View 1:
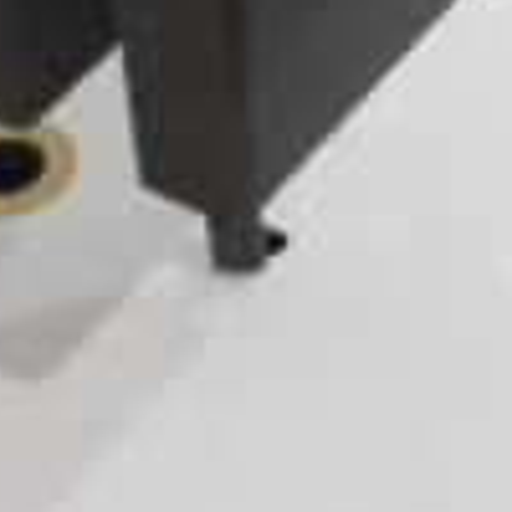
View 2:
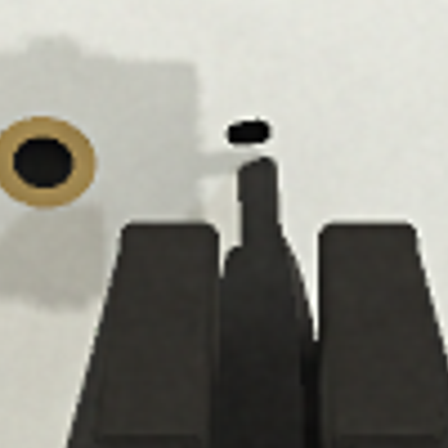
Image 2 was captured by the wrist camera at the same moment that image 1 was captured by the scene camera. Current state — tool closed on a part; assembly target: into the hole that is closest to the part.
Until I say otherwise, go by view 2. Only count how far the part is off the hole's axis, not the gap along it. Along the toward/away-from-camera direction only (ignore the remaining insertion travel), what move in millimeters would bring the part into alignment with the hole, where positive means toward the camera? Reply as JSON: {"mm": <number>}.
{"mm": 3.3}
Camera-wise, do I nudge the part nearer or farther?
nearer
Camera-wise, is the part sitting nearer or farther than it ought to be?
farther
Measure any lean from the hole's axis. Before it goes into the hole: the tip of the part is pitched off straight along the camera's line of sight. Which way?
Toward the lens
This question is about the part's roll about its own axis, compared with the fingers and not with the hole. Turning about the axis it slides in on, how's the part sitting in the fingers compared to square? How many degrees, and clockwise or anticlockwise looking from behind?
23.3 degrees anticlockwise
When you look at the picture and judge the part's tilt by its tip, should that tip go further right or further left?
The tip should go further right.
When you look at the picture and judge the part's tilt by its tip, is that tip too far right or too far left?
The tip is too far left.
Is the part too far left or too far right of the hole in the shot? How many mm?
Right, 0.9 mm
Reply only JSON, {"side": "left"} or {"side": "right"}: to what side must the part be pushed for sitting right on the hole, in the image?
{"side": "left"}
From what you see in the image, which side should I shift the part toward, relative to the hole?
The left
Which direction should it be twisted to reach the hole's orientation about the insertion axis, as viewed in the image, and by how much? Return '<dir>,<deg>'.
clockwise,14.0
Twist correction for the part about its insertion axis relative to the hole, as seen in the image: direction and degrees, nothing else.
clockwise 14.0°
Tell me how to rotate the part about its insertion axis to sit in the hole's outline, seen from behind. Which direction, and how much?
Clockwise, 14.0 degrees
